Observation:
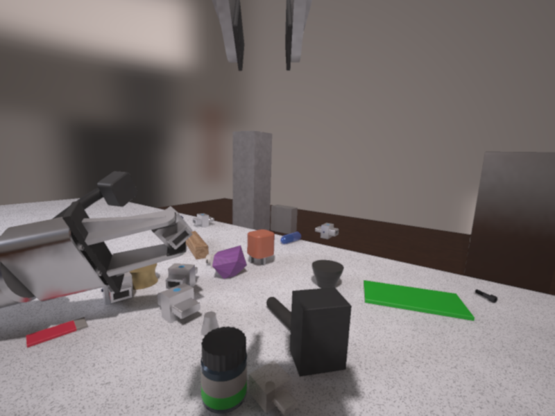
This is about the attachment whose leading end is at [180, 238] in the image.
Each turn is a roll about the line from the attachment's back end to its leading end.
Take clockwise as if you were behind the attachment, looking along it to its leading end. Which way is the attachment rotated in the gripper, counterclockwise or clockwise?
clockwise
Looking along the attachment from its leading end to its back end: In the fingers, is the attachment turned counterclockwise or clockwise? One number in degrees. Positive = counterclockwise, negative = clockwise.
16
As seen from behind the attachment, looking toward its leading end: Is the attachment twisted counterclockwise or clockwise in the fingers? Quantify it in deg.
16° clockwise
